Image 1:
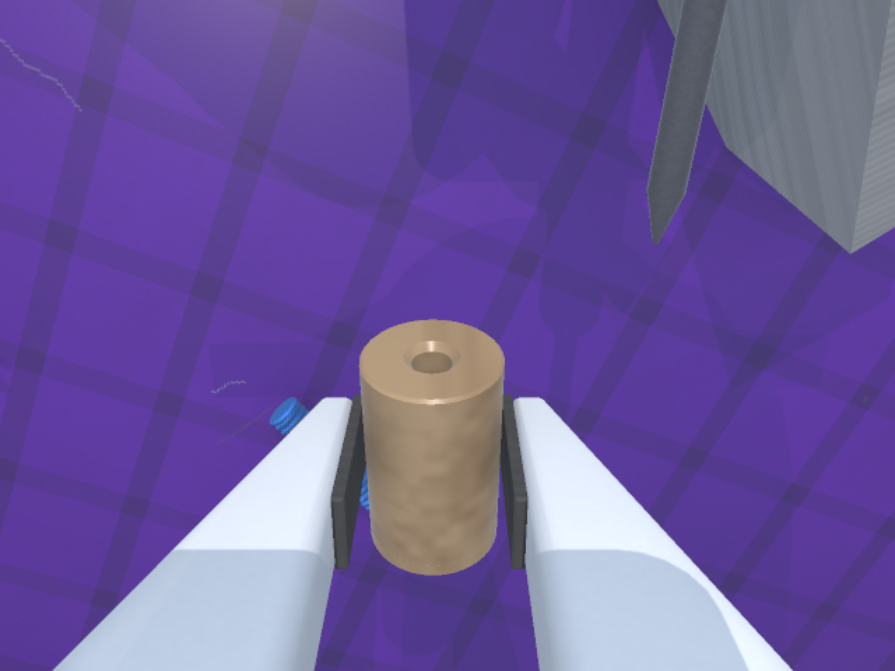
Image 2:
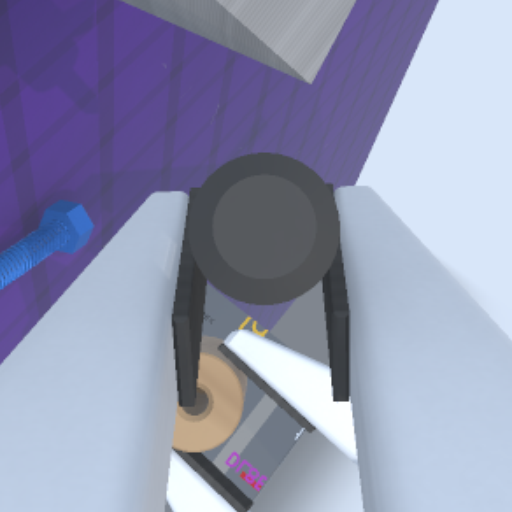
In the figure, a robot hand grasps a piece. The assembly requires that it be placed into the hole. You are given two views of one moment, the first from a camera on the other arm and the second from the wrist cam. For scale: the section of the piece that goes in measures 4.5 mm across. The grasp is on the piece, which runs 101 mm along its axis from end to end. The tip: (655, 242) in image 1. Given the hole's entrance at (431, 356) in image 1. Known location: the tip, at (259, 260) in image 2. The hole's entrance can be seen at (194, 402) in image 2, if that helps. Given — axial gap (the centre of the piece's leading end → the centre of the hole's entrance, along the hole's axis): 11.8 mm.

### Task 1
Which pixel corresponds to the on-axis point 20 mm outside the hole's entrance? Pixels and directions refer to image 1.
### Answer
(429, 207)
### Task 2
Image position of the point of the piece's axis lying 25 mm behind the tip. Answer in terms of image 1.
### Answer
(698, 31)
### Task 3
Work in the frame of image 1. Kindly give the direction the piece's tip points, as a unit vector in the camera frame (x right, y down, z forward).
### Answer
[-0.05, 0.85, 0.53]
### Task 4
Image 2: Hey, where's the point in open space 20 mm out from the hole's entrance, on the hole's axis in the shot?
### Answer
(184, 422)
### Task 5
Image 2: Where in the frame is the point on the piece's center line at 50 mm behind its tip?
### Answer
(261, 250)
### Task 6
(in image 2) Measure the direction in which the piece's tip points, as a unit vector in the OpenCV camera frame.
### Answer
[-0.03, 0.18, 0.98]
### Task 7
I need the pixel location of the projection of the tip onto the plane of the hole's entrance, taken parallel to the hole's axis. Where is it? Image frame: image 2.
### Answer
(260, 259)
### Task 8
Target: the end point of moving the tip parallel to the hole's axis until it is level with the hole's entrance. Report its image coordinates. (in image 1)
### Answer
(642, 323)
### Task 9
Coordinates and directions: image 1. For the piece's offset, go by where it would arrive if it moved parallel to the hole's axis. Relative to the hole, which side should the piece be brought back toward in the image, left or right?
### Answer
Left
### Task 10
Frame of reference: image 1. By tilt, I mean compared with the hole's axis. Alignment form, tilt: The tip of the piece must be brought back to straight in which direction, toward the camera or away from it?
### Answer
The tip must be brought back 2° away from the camera.
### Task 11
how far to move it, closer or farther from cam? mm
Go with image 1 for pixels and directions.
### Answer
closer, 11.4 mm
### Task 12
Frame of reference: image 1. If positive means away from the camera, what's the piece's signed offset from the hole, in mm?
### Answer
+11.4 mm
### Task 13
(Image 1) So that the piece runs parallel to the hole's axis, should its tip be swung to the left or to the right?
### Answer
Right
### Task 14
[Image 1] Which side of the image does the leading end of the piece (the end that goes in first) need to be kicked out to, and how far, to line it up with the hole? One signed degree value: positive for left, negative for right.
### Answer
-3°
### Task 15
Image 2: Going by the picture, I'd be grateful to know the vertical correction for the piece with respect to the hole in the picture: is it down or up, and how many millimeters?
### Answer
Down, 25.9 mm
